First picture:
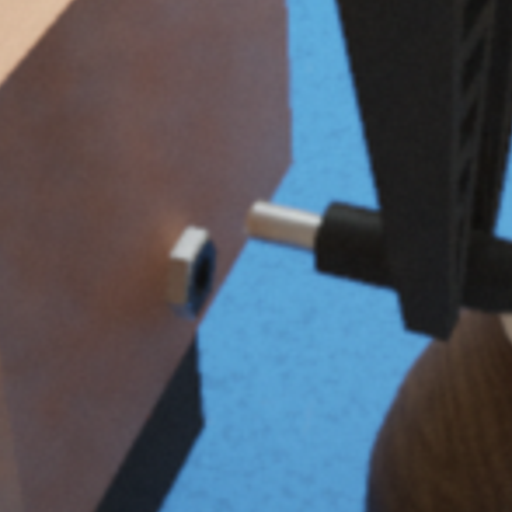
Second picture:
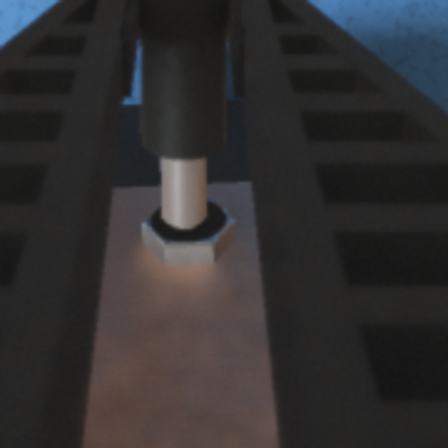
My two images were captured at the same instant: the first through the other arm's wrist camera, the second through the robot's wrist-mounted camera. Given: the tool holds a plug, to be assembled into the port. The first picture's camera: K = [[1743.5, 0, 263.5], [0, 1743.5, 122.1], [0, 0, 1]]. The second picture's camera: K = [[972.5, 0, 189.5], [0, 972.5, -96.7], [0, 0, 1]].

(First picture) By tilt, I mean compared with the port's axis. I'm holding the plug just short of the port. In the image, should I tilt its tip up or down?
Down
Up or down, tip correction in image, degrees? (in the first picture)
Down 2.0°
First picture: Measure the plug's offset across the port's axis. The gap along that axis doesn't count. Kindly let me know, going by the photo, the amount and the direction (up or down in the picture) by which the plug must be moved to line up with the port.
Down, 9.0 mm
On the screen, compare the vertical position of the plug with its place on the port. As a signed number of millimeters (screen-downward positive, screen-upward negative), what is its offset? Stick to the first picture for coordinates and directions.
-9.0 mm
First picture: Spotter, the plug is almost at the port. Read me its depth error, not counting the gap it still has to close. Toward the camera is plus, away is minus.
+7.6 mm
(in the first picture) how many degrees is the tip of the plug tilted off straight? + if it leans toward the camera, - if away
-2.2°
